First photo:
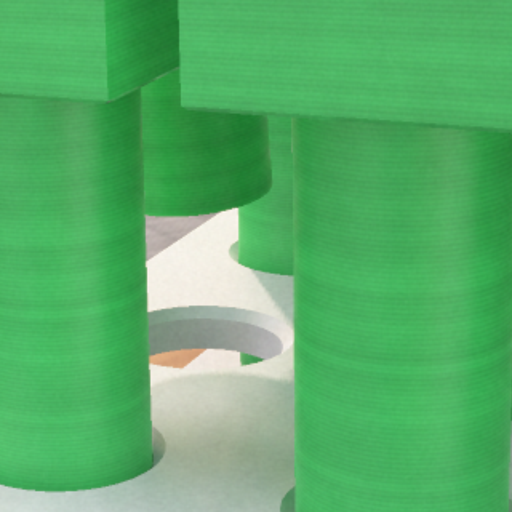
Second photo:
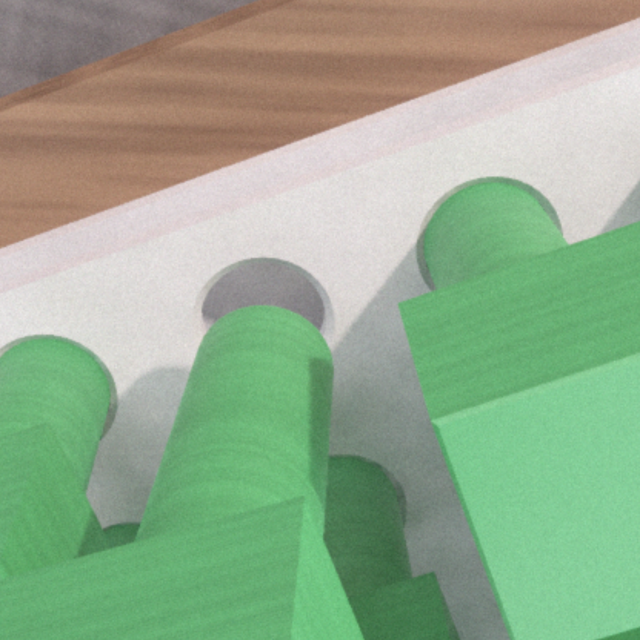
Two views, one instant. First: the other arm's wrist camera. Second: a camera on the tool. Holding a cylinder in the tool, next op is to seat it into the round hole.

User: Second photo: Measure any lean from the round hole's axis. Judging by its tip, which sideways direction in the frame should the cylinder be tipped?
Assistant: Left
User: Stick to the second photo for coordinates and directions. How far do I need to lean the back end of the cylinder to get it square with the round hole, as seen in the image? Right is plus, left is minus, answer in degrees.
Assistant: 5°
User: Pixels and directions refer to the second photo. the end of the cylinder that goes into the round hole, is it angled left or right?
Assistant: right
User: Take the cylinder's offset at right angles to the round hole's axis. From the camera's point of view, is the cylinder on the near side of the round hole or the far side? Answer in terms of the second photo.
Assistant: The near side.
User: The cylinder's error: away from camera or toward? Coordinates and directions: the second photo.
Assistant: Toward the camera.
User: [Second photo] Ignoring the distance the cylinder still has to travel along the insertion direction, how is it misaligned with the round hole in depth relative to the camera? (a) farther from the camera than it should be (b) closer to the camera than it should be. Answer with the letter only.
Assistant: b
